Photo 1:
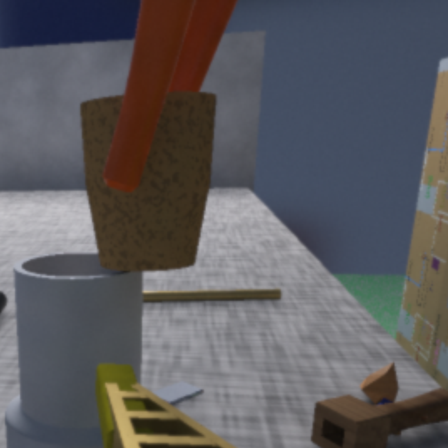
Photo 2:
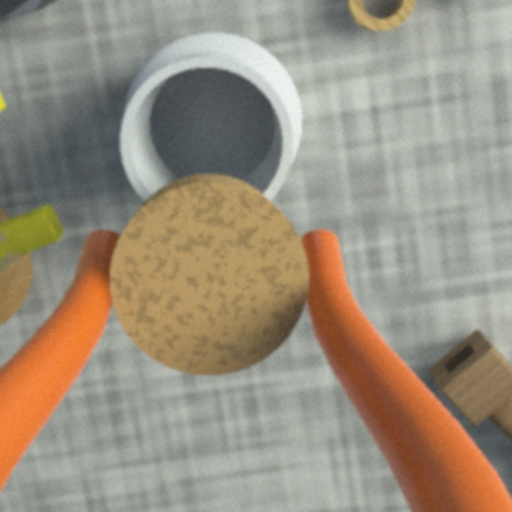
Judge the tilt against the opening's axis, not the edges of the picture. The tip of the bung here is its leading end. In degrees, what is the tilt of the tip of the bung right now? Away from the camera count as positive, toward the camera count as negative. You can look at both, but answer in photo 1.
-3°

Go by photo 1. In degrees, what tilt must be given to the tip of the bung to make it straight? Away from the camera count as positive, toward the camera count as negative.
+3°

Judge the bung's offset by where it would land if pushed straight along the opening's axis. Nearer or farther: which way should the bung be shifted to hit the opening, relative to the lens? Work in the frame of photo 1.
Farther

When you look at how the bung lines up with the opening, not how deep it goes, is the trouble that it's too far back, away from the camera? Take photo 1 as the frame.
No

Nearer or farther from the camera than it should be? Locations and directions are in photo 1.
nearer

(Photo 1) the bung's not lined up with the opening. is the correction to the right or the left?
to the left

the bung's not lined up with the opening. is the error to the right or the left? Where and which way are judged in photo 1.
to the right
